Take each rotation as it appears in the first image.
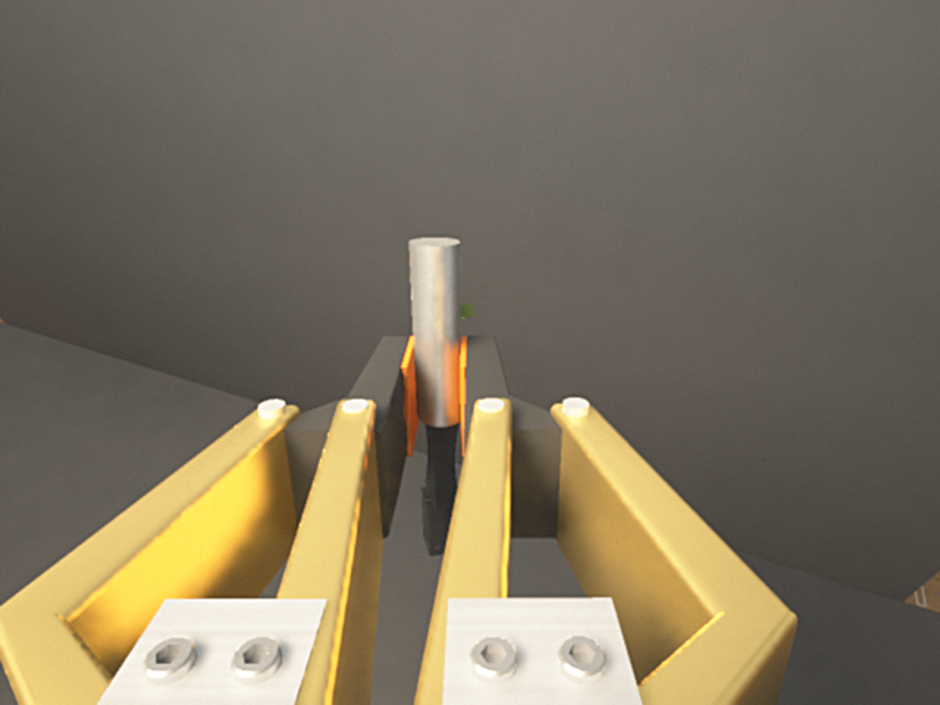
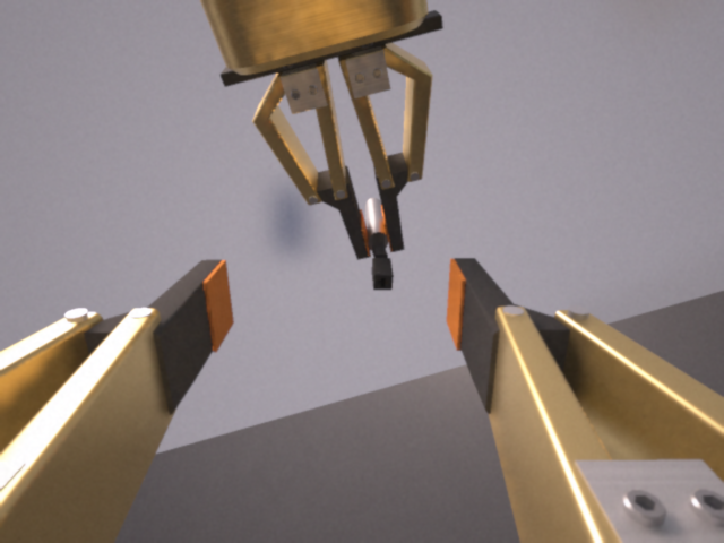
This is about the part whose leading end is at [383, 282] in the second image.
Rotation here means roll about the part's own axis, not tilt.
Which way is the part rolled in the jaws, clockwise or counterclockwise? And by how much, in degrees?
counterclockwise, 16°
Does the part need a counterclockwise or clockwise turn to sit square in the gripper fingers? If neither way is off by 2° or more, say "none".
clockwise
